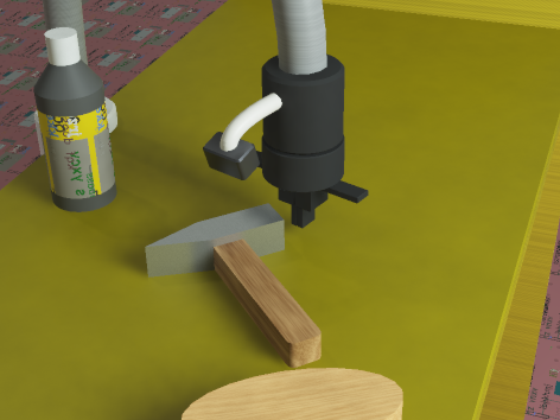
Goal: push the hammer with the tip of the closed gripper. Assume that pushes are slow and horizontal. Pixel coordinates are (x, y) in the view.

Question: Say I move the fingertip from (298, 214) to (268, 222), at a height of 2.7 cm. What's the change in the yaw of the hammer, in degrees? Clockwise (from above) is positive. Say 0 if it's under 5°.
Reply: 0
